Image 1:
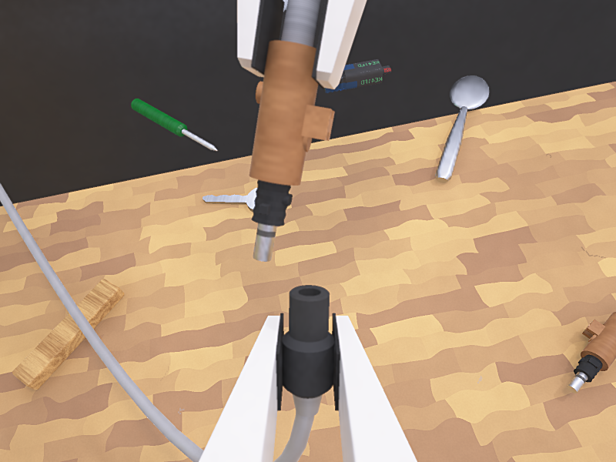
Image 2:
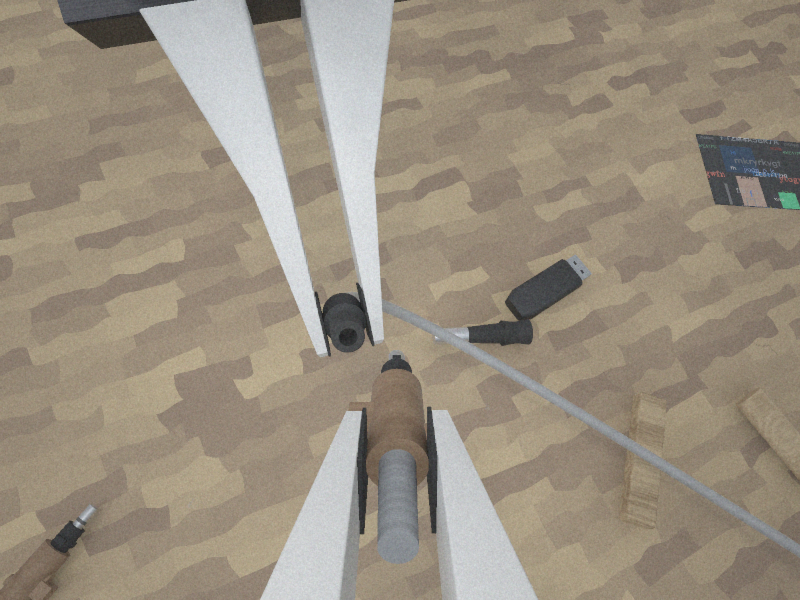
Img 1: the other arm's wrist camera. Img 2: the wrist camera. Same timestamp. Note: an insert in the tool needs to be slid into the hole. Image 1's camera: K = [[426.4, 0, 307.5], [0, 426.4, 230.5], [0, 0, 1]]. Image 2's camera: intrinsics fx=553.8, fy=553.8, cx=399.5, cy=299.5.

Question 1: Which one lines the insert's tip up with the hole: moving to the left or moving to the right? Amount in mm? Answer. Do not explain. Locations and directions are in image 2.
Left, 10.5 mm
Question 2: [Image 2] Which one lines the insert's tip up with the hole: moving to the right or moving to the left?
Left
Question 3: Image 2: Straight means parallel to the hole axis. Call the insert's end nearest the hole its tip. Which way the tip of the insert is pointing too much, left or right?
It points too much to the right.
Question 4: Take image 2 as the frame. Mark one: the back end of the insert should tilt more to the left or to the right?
right
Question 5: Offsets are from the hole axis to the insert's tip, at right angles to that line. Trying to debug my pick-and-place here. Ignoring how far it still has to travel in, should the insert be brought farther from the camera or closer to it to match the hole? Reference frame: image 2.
Closer
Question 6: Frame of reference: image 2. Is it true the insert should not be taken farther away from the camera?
Yes
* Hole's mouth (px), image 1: [309, 291]
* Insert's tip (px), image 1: [261, 258]
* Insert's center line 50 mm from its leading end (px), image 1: [299, 31]
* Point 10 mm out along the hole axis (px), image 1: [310, 248]
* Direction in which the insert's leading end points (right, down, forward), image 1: [-0.18, 0.96, 0.22]
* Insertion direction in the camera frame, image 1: [-0.02, 0.97, 0.24]
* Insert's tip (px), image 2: [396, 357]
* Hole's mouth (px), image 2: [348, 337]
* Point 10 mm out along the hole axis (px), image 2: [351, 351]
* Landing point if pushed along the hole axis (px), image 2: [393, 349]
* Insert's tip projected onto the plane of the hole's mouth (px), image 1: [262, 280]
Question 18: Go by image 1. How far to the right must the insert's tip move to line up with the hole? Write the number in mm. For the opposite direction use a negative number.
+10.8
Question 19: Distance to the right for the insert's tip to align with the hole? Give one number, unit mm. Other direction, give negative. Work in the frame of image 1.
+10.8
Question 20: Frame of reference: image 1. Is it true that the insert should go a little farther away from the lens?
No
